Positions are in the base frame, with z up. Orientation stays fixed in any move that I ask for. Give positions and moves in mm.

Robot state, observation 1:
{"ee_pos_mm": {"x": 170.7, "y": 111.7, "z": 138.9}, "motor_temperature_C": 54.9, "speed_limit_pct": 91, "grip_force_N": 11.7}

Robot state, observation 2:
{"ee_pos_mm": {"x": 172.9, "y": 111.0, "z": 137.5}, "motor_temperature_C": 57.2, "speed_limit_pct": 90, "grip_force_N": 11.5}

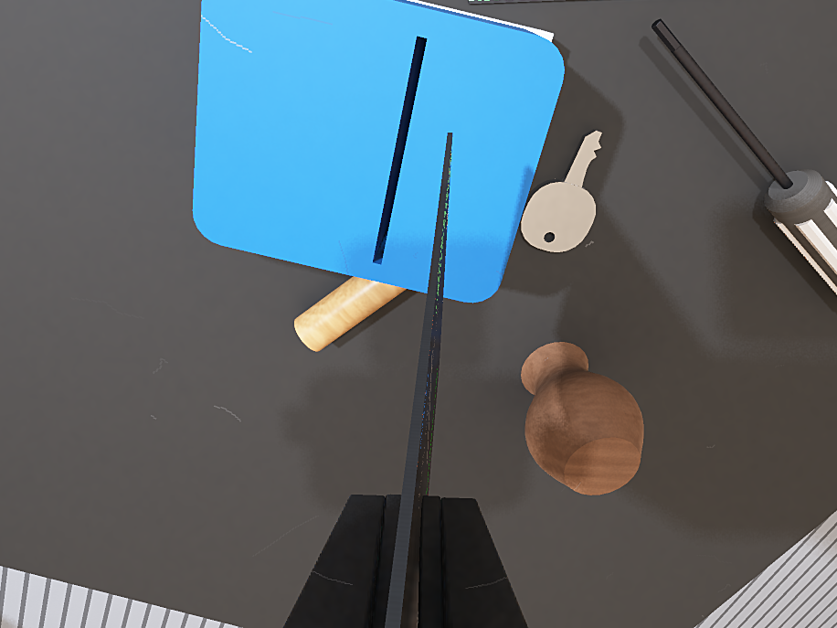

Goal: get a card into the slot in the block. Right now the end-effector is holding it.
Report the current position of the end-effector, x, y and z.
{"x": 172.9, "y": 111.0, "z": 137.5}
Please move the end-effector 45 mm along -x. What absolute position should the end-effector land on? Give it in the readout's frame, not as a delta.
{"x": 127.9, "y": 111.0, "z": 137.5}
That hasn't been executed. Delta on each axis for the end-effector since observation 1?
{"x": 2.2, "y": -0.7, "z": -1.4}
